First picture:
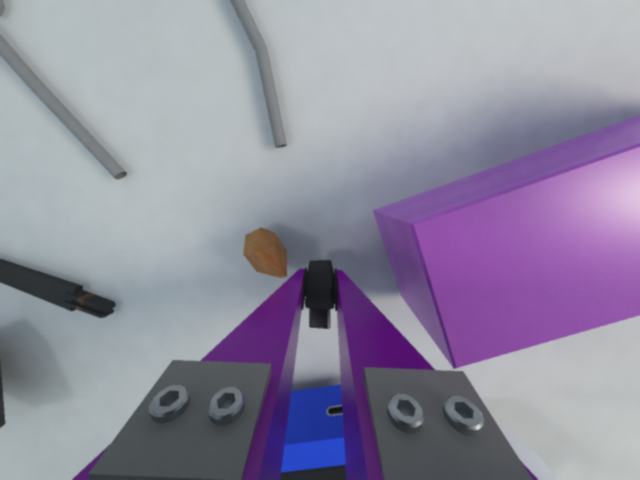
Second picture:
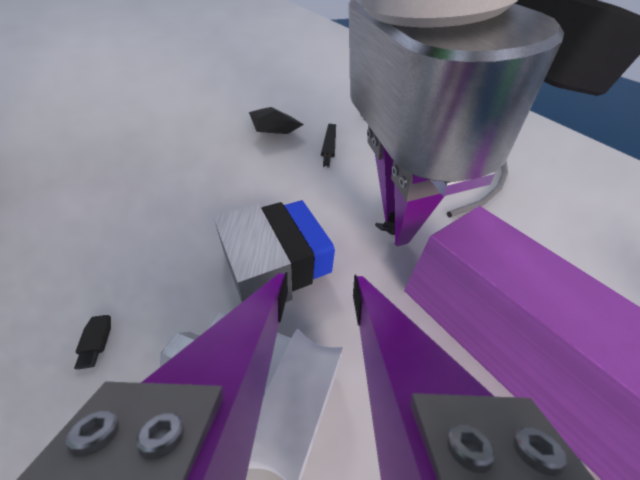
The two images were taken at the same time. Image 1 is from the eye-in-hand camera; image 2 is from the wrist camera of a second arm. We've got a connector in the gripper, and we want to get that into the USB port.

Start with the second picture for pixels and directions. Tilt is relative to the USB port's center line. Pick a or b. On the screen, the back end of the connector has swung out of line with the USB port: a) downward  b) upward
a
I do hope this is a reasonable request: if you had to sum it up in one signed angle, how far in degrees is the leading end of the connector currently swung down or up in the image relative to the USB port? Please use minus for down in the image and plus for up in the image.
+21.4°
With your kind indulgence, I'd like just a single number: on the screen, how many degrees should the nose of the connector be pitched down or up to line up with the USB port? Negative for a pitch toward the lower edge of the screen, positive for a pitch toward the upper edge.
-21.4°
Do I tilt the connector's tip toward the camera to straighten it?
No.
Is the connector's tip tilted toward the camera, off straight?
Yes.
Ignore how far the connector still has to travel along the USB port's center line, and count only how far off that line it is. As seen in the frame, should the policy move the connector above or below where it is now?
Below
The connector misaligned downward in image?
No
